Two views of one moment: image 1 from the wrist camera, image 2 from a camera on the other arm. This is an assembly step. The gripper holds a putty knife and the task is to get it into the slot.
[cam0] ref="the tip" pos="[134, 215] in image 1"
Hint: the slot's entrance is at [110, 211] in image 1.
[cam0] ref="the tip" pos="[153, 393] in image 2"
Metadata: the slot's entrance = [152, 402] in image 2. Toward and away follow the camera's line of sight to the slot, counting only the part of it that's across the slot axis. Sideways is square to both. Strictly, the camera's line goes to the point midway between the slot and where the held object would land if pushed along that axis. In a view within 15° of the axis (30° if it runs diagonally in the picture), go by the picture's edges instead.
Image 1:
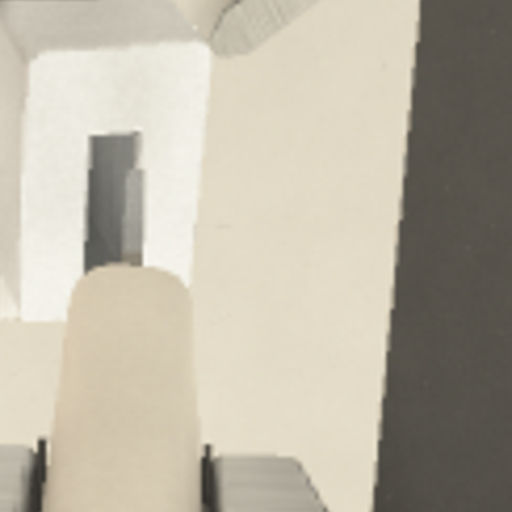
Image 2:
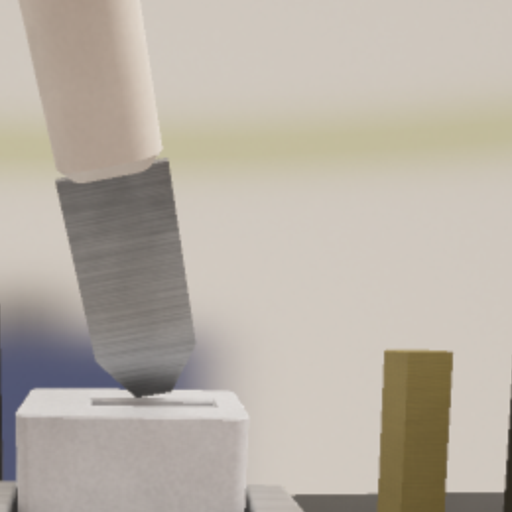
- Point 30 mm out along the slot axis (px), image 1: [194, 350]
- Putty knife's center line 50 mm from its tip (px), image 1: [127, 386]
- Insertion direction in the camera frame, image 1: [-0.28, -0.57, 0.77]
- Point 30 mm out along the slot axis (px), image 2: [155, 205]
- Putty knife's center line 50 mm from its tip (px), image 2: [91, 62]
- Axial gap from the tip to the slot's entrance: 1 mm
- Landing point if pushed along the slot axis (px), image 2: [153, 398]
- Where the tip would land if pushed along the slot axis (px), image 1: [132, 211]
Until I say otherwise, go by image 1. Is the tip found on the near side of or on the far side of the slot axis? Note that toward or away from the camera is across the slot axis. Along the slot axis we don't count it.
Far side
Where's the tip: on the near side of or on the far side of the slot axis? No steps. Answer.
Far side
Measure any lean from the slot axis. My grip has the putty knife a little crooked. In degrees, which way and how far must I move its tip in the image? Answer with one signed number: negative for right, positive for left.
10°
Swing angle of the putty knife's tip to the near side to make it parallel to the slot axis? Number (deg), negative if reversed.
19
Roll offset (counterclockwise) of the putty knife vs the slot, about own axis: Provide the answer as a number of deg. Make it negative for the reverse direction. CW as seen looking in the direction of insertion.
0
